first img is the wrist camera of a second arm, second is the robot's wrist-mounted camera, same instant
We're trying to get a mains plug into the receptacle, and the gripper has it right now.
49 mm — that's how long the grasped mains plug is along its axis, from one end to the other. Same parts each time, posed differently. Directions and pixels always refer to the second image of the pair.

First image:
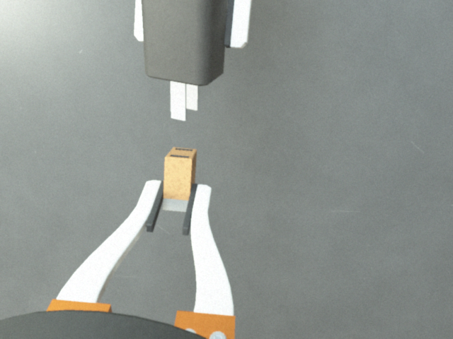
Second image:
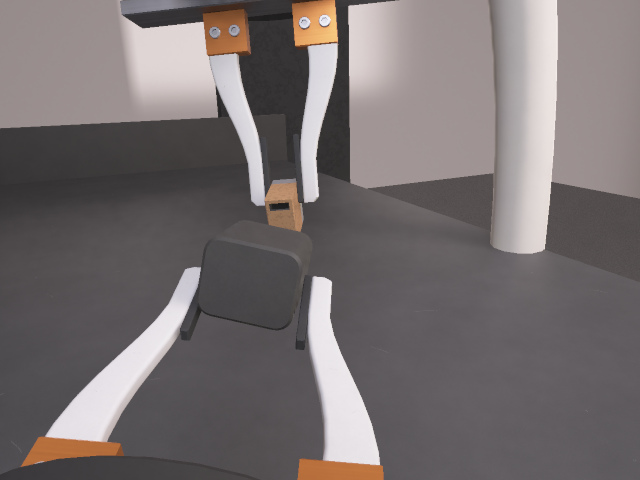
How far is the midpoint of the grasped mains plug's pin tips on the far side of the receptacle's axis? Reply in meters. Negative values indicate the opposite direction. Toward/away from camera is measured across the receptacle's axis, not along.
0.0033
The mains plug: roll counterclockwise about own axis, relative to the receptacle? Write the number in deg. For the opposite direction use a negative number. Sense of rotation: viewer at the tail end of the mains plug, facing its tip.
-16
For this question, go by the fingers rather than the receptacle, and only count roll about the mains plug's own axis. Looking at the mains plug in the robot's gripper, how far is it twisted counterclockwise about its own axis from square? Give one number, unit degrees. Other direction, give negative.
-7
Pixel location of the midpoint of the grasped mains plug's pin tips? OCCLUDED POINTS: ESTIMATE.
(276, 248)
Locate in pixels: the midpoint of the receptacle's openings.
(281, 221)

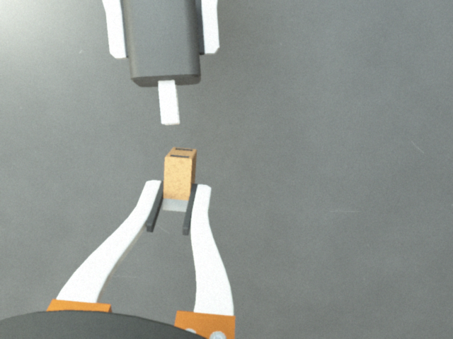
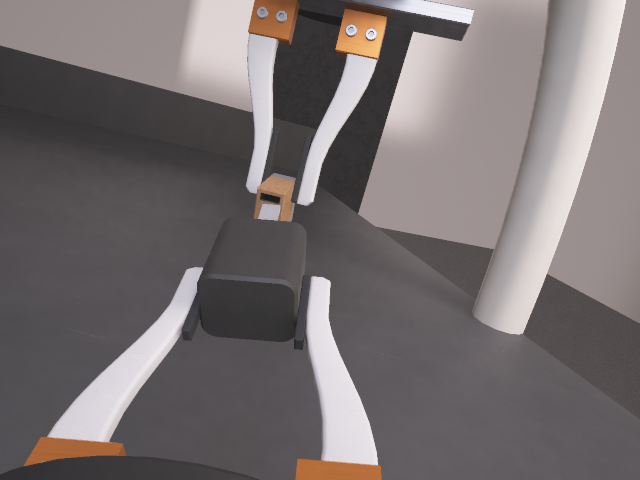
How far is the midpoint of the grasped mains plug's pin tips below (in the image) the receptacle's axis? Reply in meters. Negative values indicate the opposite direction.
-0.0017
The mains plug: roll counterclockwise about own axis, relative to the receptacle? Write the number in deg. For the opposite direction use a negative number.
6
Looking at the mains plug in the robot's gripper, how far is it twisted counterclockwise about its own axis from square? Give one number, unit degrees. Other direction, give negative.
0
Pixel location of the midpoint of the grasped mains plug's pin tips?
(271, 221)
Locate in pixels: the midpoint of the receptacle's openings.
(267, 213)

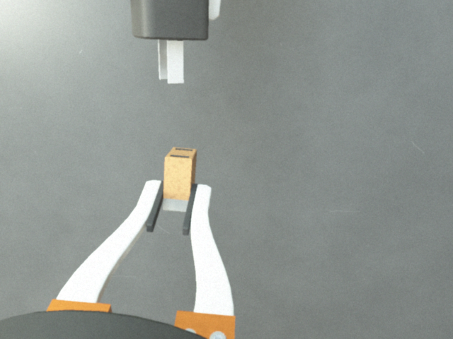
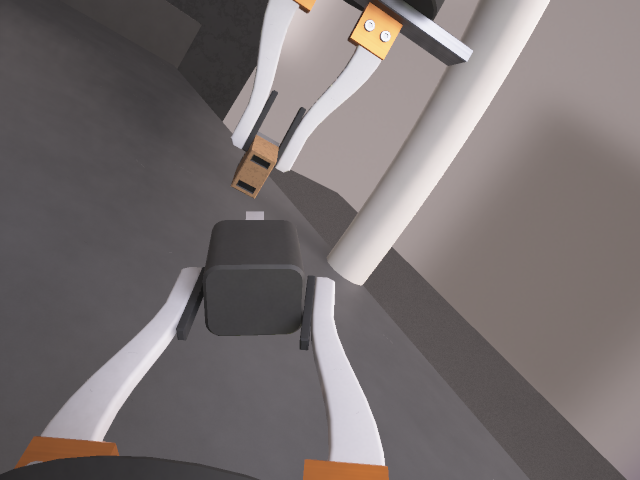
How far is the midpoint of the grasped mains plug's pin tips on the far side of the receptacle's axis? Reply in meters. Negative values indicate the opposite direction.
0.0082
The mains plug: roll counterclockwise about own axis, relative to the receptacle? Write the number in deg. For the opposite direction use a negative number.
28
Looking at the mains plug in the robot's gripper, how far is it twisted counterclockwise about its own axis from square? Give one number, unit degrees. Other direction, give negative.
1
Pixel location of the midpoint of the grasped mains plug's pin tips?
(255, 229)
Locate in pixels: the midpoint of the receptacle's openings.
(253, 174)

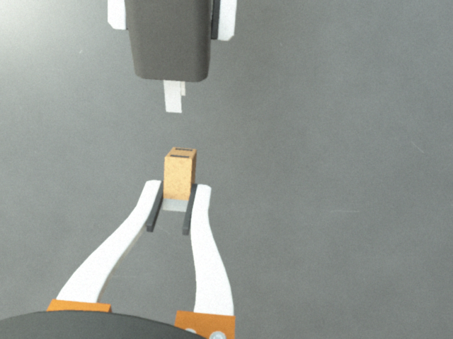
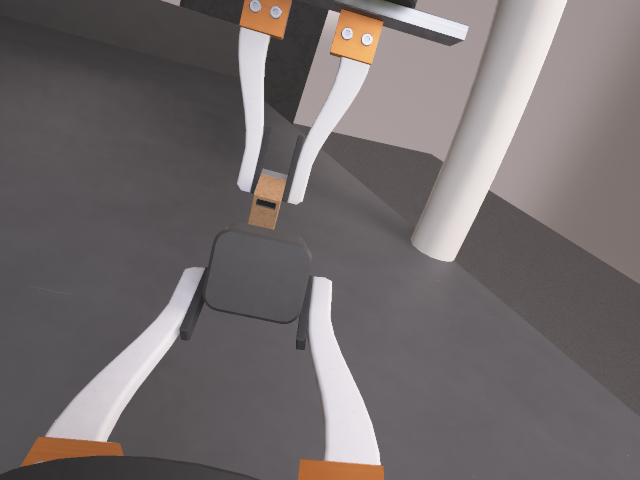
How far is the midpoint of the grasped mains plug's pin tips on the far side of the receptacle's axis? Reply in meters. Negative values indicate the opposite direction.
0.0029
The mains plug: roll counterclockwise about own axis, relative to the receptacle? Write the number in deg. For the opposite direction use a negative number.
2
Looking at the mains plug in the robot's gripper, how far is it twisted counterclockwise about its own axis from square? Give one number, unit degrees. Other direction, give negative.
-9
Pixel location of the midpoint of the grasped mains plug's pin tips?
(263, 255)
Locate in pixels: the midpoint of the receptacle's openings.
(262, 217)
